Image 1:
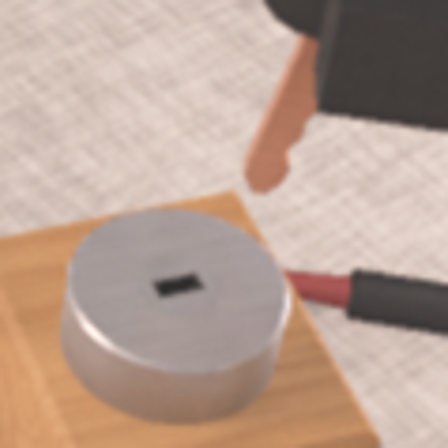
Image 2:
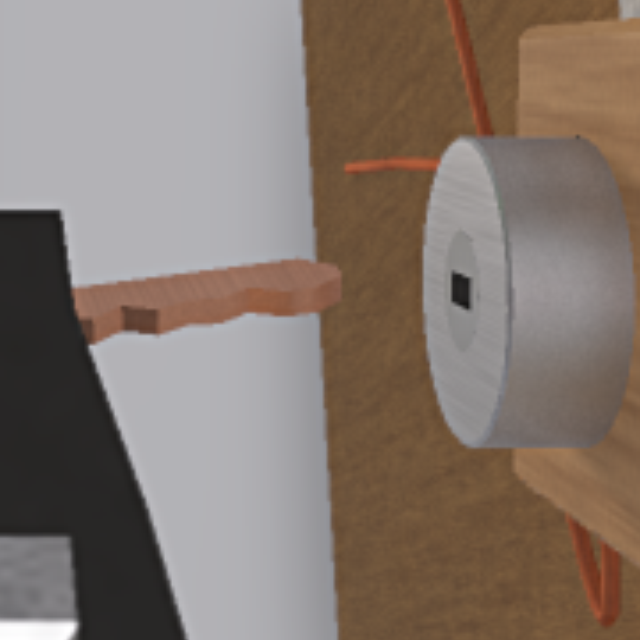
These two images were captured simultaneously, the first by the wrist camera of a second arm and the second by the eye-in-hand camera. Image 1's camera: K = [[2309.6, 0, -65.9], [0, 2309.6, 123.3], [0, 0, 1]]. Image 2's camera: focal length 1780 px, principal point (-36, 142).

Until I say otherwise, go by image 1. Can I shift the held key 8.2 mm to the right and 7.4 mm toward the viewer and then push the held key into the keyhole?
Not yet. That move goes the wrong way. Tilt the held key's back end 9.3° to the left and 2.0° away from the viewer, pivoting on its tip. Roll it 22.3° anticlockwise, as seen from its back end. Shift the held key 8.2 mm to the left and 7.4 mm toward the viewer. Then guide it straight in.
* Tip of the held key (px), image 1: (258, 186)
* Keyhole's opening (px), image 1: (178, 285)
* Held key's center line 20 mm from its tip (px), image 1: (303, 89)
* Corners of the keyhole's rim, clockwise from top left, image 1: (151, 282), (196, 272), (205, 289), (160, 298)
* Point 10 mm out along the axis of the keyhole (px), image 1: (187, 236)
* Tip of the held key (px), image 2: (338, 282)
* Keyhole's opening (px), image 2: (461, 290)
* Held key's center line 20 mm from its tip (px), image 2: (134, 309)
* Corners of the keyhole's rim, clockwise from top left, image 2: (452, 270), (471, 278), (471, 311), (452, 302)
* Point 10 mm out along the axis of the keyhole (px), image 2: (363, 290)
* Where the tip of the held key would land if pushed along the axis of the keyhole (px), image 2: (493, 282)
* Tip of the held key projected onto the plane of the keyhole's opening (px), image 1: (242, 260)
